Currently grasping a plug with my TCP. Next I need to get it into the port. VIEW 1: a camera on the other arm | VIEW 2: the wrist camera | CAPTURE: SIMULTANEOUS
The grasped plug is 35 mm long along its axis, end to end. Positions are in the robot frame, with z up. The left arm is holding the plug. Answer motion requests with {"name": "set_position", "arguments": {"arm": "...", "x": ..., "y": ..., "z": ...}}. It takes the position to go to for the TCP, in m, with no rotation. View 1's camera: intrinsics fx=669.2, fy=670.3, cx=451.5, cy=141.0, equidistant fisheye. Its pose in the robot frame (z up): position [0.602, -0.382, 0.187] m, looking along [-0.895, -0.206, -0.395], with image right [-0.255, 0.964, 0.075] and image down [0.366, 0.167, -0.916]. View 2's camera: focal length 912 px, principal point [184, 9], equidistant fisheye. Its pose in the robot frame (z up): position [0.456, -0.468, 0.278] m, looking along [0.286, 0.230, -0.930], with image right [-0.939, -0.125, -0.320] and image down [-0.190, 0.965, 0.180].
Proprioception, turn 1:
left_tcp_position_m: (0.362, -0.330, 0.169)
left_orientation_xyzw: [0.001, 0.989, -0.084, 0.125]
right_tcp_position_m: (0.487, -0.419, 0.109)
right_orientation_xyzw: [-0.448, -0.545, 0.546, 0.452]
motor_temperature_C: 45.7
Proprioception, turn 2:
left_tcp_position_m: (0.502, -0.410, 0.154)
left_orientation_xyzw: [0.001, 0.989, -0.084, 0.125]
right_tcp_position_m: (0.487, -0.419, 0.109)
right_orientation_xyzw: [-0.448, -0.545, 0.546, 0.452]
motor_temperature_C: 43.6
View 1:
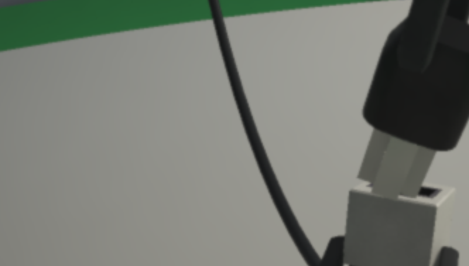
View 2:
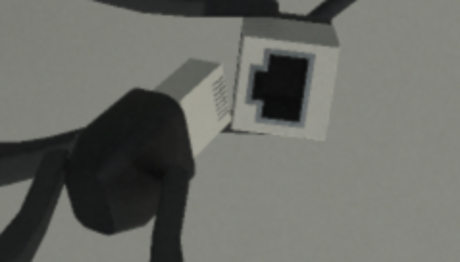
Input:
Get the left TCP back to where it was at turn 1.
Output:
{"name": "set_position", "arguments": {"arm": "left", "x": 0.362, "y": -0.330, "z": 0.169}}
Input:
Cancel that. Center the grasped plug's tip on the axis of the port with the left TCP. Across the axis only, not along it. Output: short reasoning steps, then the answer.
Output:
Now at (0.502, -0.410, 0.154)
Move by (-0.013, 0.000, -0.003)
x: 0.502 - 0.013 = 0.489
y: -0.410 + 0.000 = -0.410
z: 0.154 - 0.003 = 0.151
=> {"name": "set_position", "arguments": {"arm": "left", "x": 0.489, "y": -0.410, "z": 0.151}}
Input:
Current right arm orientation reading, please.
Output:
[-0.448, -0.545, 0.546, 0.452]
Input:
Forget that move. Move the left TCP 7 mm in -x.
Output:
{"name": "set_position", "arguments": {"arm": "left", "x": 0.495, "y": -0.410, "z": 0.154}}
